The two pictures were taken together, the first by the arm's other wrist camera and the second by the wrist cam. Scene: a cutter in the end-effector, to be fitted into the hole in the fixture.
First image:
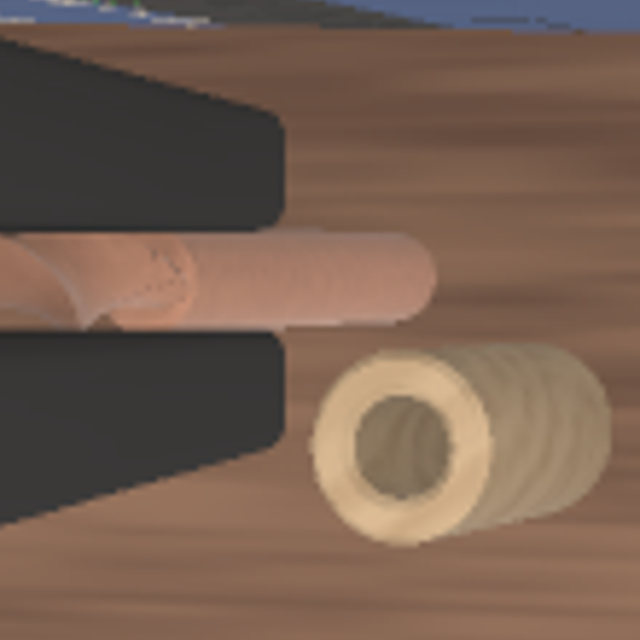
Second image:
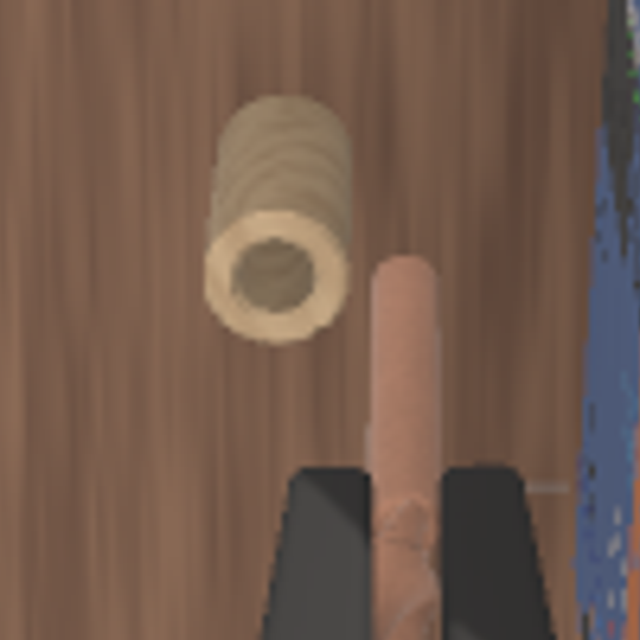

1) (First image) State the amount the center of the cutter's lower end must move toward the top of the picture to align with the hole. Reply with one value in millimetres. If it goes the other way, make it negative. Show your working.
Leading end at [396, 277], hole at [397, 447]
Gap along the axis ≈ 0.2 mm
Pushed straight in, it lands at [398, 277]
Its miss has a component of 170.0 px toward the top of the picture
Scale that way ≈ 20.93 px/mm
Offset = 170.0 / 20.93 = 8.1 mm
So: -8.1
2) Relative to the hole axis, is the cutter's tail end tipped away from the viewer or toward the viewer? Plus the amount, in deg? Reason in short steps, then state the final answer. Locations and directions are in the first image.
Leading end at [396, 277]
30 mm back along its center line: [128, 280]
If it were straight, that would be at [104, 279]
The difference has a component of 23.8 px toward the viewer
At about 23.23 px/mm, that's 23.8 / 23.23 = 1.0 mm
Its tail end leans asin(1.0 / 30) = 2° that way, so its leading end points away from the viewer
So: 2° toward
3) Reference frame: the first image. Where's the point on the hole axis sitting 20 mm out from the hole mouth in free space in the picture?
[216, 473]
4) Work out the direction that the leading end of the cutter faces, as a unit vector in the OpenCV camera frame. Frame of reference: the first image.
[0.29, 0.06, 0.96]
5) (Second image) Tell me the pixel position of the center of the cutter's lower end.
[405, 282]
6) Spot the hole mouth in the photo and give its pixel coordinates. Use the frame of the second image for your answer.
[276, 280]
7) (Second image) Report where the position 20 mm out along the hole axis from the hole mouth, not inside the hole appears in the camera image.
[264, 436]
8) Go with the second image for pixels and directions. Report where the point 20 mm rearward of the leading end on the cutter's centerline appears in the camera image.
[406, 448]
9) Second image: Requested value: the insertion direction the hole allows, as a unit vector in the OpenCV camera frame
[0.00, -0.28, 0.96]
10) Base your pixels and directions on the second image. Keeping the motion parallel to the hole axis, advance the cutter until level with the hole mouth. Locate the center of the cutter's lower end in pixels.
[405, 280]
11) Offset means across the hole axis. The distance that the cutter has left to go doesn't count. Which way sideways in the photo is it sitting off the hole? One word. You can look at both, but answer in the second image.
right
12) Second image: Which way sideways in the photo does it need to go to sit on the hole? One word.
left
